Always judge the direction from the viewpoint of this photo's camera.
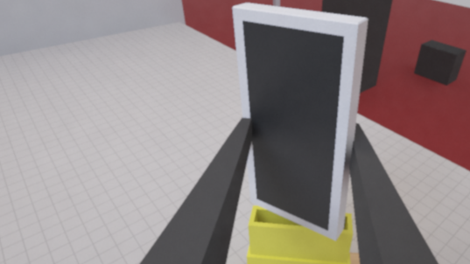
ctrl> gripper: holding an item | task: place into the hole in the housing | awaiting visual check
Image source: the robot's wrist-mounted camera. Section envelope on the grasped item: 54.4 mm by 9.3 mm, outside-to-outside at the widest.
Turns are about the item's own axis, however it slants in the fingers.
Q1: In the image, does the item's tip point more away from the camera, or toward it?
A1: Away
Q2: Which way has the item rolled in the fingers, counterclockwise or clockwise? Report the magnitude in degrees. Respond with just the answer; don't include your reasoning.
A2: Clockwise, 29 degrees
